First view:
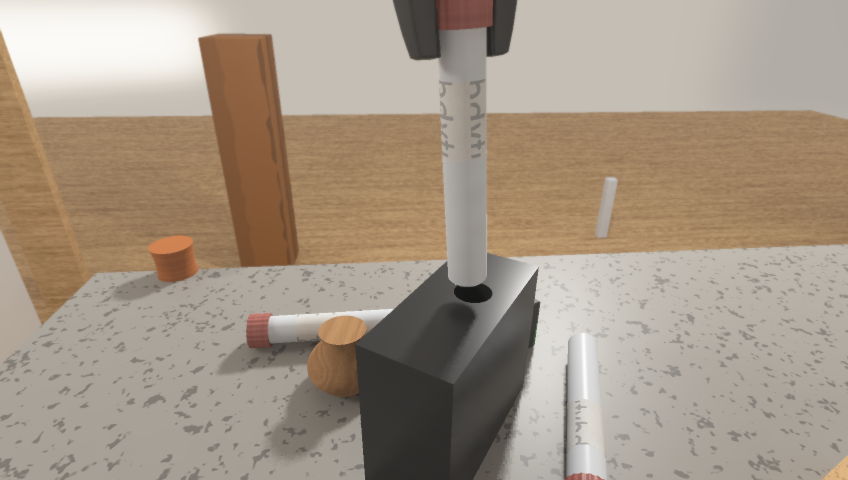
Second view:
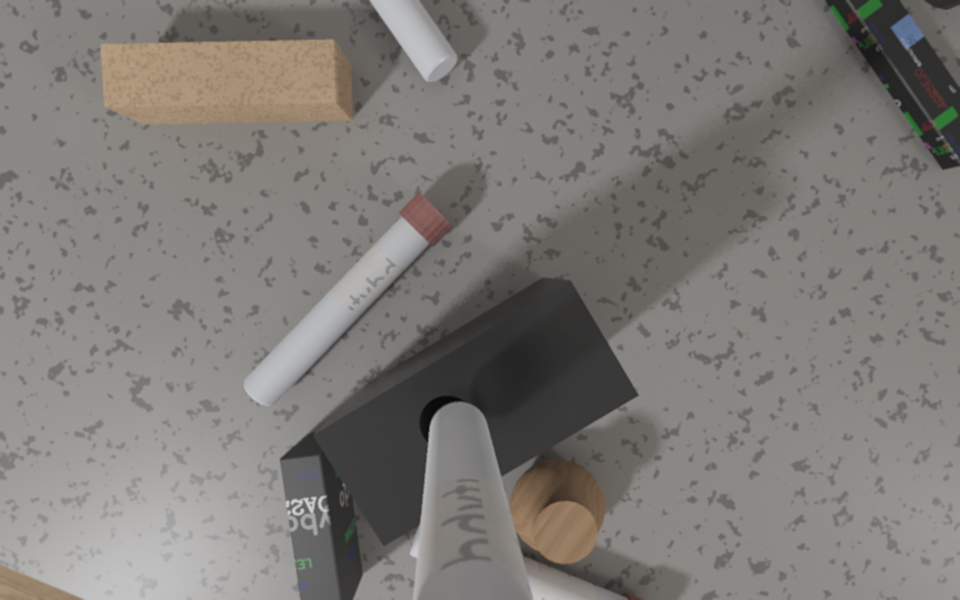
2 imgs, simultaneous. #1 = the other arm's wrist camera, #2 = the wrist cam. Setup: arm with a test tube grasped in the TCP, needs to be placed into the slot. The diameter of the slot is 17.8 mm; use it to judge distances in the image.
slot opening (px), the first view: (473, 292)
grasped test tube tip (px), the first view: (467, 277)
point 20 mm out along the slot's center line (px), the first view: (475, 253)
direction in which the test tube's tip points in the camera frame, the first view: [0.06, 0.88, 0.47]
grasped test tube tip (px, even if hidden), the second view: (458, 429)
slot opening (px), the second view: (447, 422)
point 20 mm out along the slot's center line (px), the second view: (441, 443)
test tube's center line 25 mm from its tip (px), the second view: (461, 460)
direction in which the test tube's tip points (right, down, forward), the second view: [-0.08, -0.06, 1.00]
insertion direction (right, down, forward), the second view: [0.00, -0.06, 1.00]
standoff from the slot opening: 0.010 m
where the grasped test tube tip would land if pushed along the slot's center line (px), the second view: (460, 420)
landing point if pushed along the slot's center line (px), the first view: (466, 295)
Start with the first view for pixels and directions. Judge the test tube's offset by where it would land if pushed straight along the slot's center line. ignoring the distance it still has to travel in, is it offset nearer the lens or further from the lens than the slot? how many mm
nearer the lens, 3 mm
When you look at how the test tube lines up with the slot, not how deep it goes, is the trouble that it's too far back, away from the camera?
No
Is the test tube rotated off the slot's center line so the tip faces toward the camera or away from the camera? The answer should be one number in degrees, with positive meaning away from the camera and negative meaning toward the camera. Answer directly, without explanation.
2
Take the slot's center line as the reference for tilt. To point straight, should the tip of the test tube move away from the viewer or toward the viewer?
toward
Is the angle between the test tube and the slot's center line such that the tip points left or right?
right
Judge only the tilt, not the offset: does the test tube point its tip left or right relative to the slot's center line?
right
